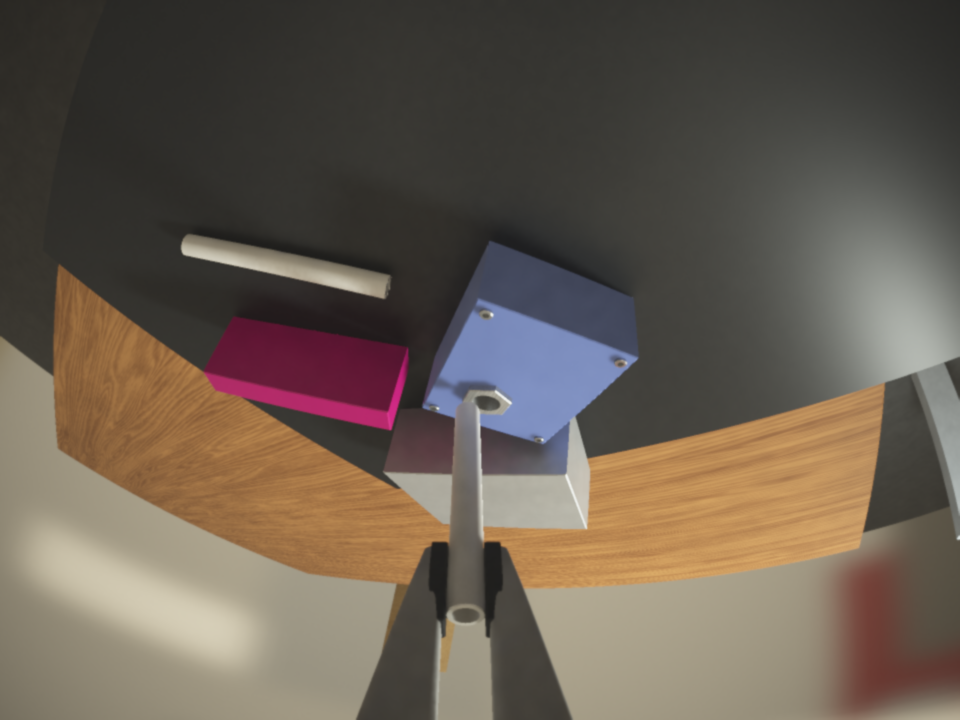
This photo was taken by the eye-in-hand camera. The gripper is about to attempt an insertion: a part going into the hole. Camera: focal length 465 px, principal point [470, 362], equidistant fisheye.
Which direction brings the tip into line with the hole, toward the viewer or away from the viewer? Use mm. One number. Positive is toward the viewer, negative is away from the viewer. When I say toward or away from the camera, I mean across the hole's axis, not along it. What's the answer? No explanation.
2
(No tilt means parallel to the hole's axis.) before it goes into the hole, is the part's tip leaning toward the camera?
no
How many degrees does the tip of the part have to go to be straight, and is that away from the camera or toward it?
30°, toward the camera
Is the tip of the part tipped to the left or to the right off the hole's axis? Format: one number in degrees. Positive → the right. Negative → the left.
-6
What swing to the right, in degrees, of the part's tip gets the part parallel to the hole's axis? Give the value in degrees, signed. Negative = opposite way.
6
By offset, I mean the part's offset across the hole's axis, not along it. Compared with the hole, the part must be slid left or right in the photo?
Right
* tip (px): [467, 412]
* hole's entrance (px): [486, 403]
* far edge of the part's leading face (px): [466, 422]
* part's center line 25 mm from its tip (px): [467, 441]
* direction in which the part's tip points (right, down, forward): [0.00, -0.42, 0.91]
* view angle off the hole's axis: 59°
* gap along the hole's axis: 5 mm
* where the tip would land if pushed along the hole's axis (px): [469, 402]
